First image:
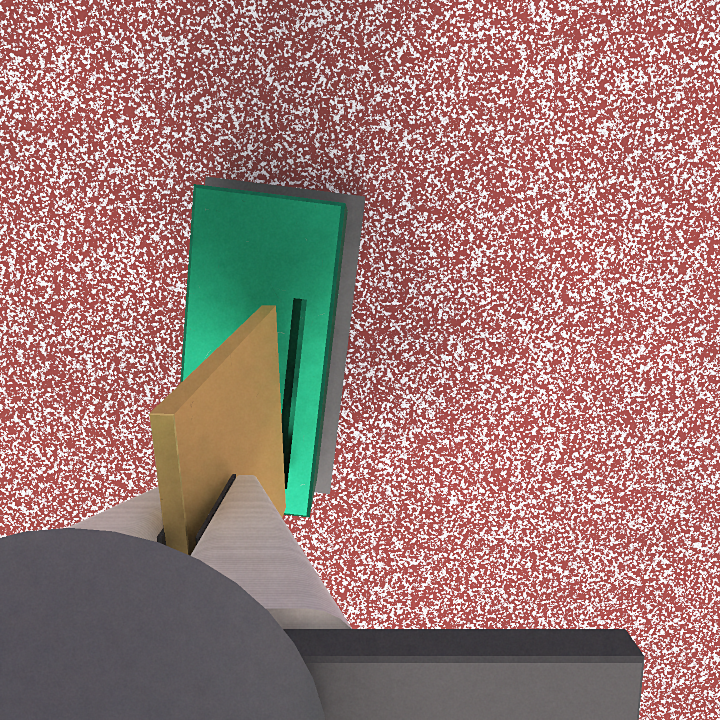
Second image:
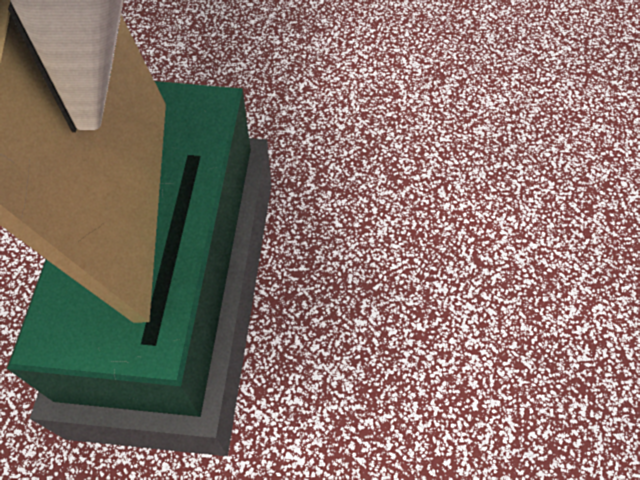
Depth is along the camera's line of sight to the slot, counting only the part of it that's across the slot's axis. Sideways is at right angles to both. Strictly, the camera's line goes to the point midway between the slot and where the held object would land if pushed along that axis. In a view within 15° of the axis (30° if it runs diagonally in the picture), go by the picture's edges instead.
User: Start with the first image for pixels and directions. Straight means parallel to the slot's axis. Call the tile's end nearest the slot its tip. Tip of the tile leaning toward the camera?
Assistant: Yes
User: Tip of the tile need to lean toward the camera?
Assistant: No
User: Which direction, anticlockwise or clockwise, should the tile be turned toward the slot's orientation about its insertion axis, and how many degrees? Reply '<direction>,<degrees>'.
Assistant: clockwise,7
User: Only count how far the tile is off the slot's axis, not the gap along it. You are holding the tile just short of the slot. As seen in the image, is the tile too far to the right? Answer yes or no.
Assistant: No
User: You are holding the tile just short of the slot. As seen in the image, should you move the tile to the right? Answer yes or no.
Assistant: Yes
